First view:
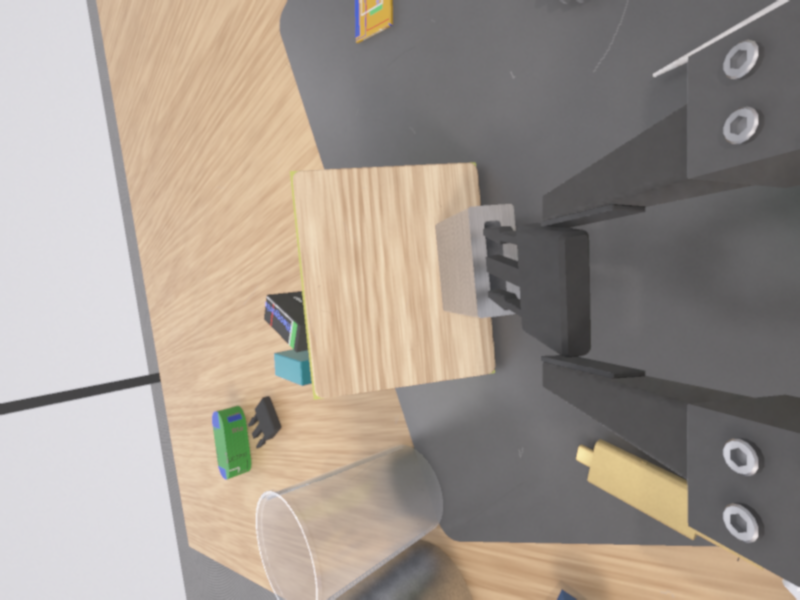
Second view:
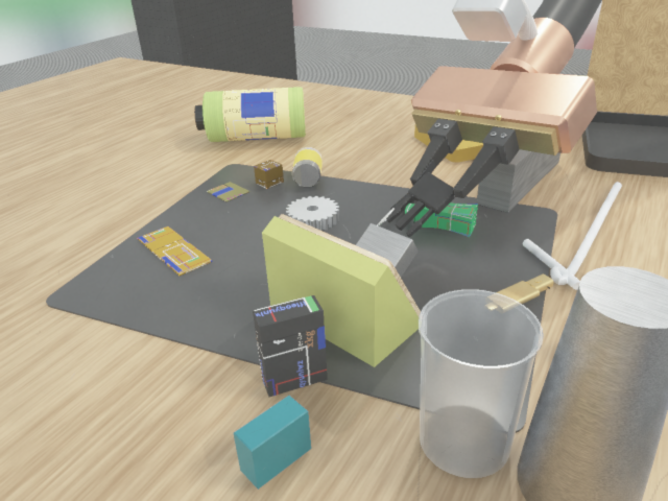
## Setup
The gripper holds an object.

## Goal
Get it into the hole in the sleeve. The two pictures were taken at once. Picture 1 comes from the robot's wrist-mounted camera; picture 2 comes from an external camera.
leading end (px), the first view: (492, 262)
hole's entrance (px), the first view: (495, 260)
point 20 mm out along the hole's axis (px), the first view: (523, 256)
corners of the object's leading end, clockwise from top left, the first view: (482, 228), (496, 226), (501, 295), (488, 298)
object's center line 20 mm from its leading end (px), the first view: (520, 274)
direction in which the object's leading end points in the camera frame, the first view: [-0.22, -0.22, 0.95]
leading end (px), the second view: (397, 227)
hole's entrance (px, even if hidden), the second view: (394, 237)
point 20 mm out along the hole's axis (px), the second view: (408, 215)
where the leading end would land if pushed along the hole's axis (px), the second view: (393, 234)
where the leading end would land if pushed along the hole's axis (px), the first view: (484, 263)
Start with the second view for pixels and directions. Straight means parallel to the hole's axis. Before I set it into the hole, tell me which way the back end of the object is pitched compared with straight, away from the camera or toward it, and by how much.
Toward the camera by 7°
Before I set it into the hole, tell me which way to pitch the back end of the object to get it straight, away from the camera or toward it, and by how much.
Away from the camera by 7°
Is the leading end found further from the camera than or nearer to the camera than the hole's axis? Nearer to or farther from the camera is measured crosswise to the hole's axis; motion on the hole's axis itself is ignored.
nearer
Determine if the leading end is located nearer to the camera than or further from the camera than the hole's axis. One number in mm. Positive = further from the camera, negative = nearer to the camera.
-3.7
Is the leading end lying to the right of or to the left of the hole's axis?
left
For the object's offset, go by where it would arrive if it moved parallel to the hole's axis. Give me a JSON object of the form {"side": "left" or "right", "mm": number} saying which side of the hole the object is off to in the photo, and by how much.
{"side": "left", "mm": 1.5}
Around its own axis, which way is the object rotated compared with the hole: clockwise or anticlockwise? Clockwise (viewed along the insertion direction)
anticlockwise
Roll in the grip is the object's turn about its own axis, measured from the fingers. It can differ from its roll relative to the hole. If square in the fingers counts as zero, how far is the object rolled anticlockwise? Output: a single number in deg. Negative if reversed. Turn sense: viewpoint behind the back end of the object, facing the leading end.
10
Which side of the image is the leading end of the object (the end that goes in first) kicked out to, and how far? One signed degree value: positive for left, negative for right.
10°
